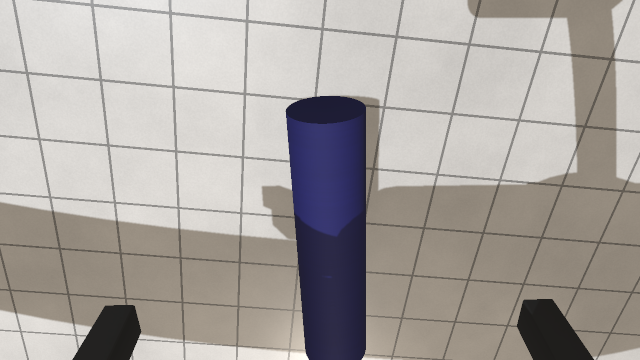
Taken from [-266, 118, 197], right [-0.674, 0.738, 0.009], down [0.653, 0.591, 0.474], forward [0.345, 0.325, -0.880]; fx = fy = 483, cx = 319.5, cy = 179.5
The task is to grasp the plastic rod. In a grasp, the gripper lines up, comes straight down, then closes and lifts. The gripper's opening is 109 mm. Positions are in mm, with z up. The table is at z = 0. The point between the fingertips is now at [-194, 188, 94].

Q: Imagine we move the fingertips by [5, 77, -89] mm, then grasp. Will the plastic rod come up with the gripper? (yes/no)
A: no

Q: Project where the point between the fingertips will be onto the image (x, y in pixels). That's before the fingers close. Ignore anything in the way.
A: [429, 269]
